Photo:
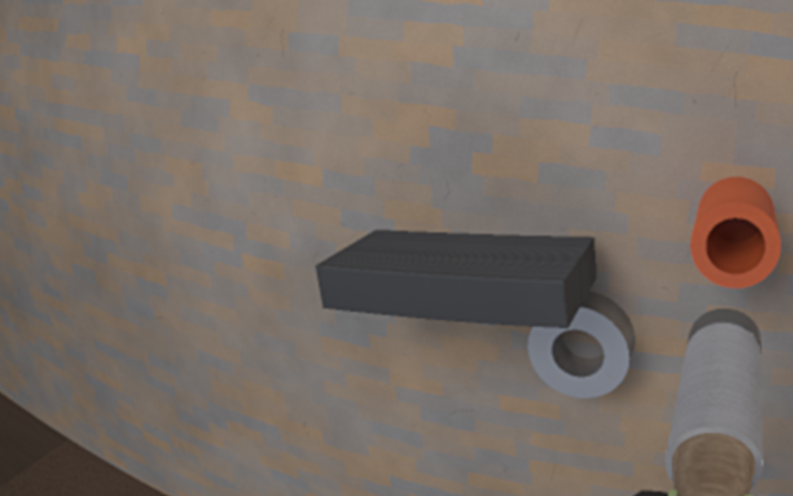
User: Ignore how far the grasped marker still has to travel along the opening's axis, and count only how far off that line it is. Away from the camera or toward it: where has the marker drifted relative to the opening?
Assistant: Away from it
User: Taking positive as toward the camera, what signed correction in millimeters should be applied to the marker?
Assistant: +1.4 mm
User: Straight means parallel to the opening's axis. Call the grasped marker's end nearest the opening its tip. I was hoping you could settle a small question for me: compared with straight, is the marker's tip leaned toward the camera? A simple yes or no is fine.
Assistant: Yes
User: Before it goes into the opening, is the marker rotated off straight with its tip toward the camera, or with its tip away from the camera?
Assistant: It's rotated with its tip toward the camera.
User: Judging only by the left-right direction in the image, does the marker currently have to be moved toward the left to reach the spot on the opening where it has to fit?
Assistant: No
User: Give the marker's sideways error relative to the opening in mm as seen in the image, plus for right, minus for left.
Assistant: -1.9 mm
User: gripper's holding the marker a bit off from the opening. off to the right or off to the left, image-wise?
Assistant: to the left
